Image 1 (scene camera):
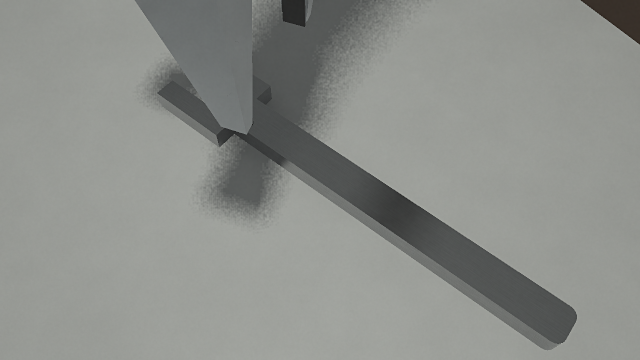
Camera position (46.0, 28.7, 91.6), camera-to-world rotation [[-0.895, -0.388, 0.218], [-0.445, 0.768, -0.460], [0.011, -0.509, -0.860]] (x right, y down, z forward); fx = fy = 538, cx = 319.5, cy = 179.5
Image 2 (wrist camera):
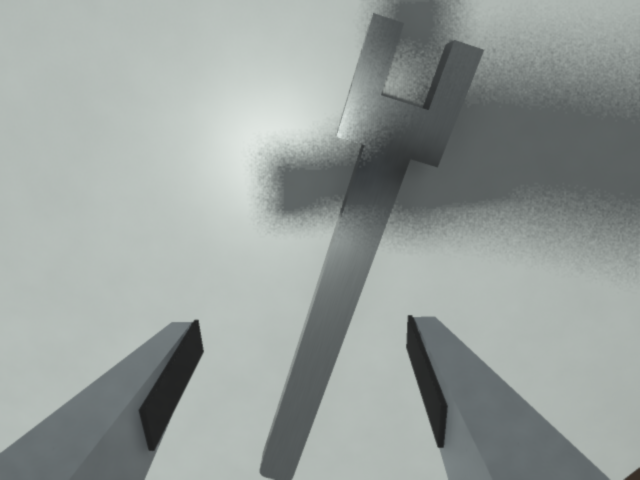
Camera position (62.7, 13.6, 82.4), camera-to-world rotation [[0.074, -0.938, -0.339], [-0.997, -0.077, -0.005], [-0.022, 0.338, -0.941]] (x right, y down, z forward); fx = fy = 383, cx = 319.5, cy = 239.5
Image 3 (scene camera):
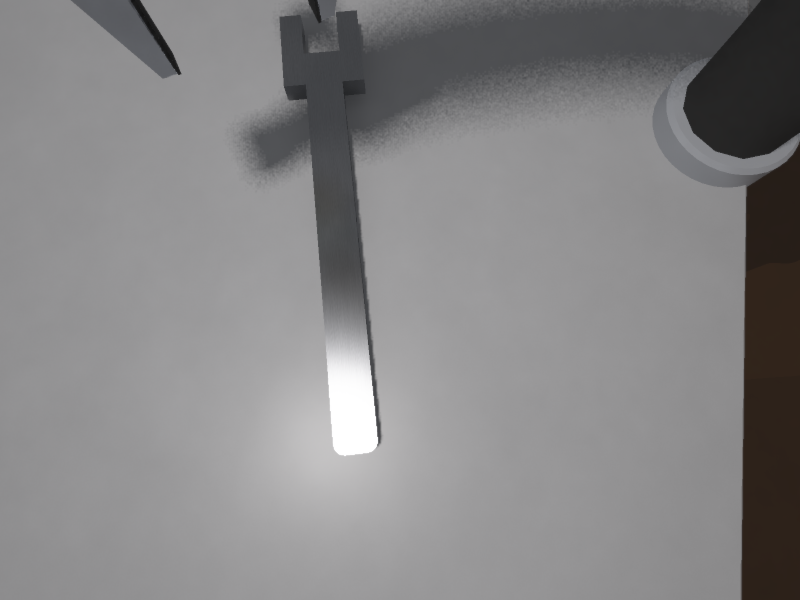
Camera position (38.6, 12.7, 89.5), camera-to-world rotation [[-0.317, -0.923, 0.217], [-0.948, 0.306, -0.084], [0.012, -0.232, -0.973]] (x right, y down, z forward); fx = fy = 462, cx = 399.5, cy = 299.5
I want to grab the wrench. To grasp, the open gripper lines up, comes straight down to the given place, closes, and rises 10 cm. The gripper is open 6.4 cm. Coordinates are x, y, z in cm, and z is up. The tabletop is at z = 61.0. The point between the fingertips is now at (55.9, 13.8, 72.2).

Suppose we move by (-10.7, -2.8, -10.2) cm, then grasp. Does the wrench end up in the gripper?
No

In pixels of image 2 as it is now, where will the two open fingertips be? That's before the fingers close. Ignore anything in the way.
(297, 388) and (395, 387)

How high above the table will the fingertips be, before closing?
1.0 cm

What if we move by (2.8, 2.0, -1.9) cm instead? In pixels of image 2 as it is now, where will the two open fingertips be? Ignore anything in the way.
(158, 228) and (349, 223)

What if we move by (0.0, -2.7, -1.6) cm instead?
(291, 315) and (474, 311)

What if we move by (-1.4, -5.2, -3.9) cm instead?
(353, 319) and (506, 316)

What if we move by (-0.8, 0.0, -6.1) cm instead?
(242, 276) and (378, 273)
